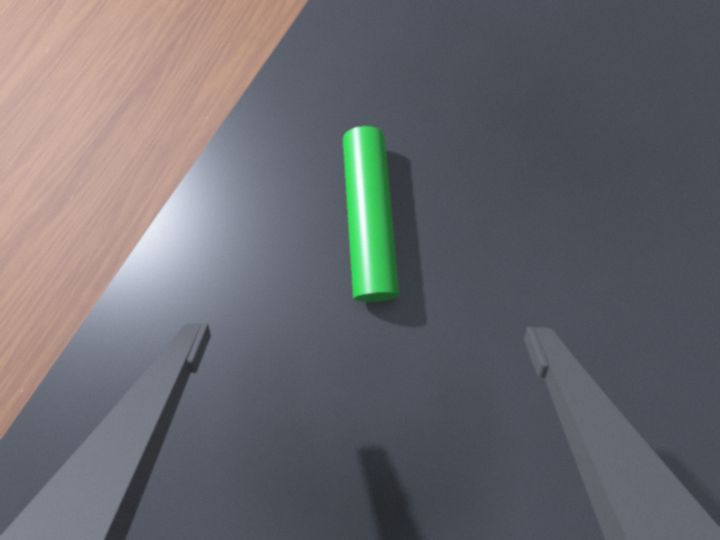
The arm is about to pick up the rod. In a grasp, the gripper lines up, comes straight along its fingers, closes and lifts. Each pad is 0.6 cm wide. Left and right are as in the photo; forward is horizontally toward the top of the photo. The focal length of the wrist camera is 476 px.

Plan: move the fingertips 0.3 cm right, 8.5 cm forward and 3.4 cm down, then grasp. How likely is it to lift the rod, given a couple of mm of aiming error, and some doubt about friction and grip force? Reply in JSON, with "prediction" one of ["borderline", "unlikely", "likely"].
{"prediction": "unlikely"}

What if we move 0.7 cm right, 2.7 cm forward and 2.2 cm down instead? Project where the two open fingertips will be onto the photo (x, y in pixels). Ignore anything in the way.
(252, 265) and (518, 268)

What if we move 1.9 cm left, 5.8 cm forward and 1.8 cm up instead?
(145, 138) and (465, 140)
